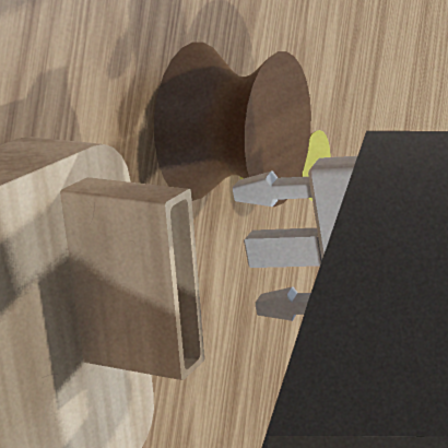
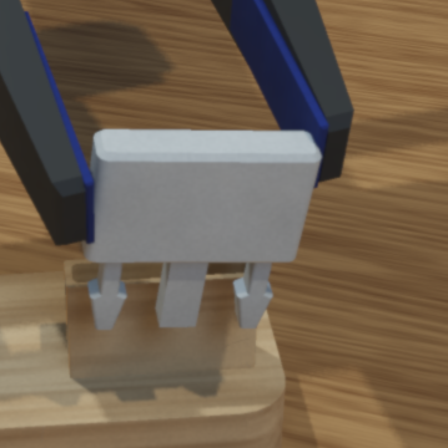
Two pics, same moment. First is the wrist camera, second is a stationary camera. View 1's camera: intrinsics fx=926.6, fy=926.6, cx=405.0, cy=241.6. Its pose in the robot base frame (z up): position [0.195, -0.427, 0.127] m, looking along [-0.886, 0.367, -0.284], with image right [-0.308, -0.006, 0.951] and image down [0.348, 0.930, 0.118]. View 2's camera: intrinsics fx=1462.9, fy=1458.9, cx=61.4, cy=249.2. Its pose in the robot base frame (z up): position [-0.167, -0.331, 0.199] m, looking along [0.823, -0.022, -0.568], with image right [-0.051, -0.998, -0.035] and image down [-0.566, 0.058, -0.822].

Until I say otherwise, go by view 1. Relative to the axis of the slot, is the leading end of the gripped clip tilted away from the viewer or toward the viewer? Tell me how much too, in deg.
3.8° toward

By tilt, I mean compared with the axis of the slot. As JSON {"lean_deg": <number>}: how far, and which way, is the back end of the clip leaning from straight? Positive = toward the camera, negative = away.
{"lean_deg": -3.8}

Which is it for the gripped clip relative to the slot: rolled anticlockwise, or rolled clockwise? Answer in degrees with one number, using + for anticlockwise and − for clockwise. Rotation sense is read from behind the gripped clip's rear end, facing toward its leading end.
2.7

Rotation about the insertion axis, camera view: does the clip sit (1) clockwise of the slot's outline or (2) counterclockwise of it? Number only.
2

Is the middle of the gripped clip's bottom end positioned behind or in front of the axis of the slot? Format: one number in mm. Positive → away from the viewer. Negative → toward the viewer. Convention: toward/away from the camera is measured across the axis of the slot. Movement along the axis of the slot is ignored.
18

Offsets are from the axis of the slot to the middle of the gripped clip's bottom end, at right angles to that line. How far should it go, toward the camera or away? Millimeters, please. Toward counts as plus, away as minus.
+18 mm

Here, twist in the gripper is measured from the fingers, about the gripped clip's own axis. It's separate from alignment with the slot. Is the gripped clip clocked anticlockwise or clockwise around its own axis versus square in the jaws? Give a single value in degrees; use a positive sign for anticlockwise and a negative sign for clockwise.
-10.0

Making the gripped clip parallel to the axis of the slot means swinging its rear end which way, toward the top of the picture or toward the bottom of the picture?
Down

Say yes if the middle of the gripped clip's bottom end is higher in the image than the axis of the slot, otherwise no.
Yes

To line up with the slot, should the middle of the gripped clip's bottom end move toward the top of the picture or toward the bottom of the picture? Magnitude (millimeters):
9 mm down
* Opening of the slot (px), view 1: [186, 286]
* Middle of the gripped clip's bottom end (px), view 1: [248, 248]
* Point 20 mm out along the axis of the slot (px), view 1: [283, 300]
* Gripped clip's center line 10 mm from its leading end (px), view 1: [295, 247]
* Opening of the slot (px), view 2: [160, 268]
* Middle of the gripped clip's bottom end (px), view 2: [174, 319]
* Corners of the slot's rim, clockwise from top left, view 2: [71, 264], [246, 253], [251, 272], [72, 282]
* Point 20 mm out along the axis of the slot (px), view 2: [161, 178]
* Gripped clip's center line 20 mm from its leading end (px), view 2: [191, 234]
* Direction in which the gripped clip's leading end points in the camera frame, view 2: [-0.08, 0.74, 0.66]
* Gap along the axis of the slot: 3 mm
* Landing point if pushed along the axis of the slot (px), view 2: [174, 332]
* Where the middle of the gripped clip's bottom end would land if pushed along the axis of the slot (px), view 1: [235, 247]
